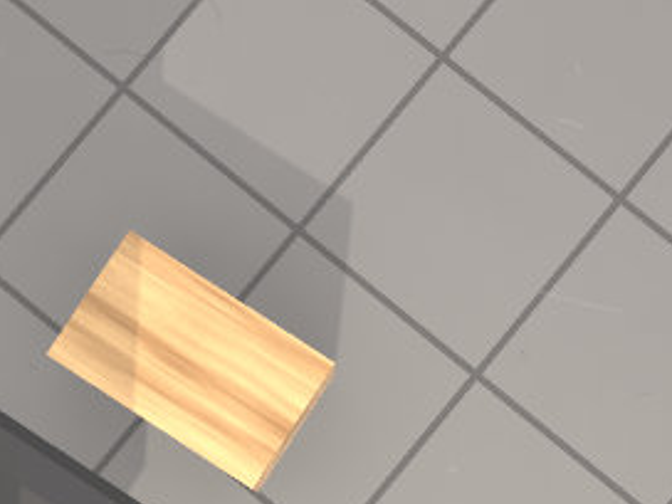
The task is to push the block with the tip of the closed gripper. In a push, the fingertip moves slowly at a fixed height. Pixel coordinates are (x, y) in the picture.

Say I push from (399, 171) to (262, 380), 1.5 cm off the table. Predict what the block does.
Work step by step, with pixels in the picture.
In the picture, it goes mostly down.
The center of mass is at (195, 364).
The push's line passes right of the center of mass.
Pushing down, right of the center of mass, turns it clockwise.
Answer: It slides, and turns clockwise by about 20° (seen from above).
